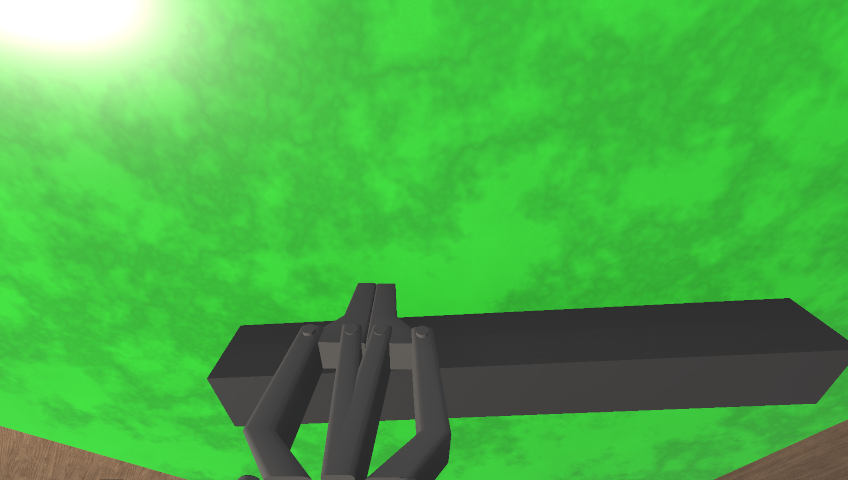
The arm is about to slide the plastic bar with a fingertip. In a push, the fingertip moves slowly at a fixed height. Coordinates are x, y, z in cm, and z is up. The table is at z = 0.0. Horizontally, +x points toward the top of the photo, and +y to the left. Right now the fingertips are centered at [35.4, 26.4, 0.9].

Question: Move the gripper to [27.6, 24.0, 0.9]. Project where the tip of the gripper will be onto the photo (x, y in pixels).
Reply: [429, 403]

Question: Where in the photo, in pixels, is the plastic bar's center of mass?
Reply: [512, 362]

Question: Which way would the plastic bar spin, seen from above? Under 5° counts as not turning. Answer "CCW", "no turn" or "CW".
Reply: CCW
